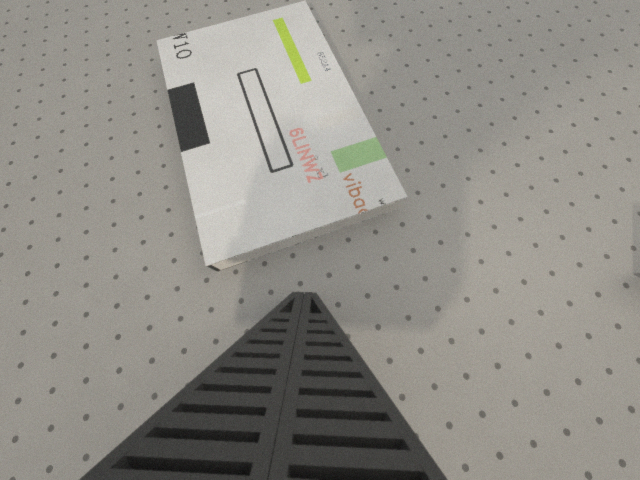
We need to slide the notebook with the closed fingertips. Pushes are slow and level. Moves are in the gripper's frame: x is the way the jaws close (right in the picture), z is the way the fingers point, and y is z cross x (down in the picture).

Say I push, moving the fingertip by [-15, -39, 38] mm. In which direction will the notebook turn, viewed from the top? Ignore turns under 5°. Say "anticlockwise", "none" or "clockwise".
none

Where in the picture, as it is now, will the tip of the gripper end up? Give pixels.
[279, 189]

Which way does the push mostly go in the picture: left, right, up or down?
up

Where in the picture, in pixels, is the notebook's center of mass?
[267, 117]

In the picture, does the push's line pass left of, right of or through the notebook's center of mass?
Through it
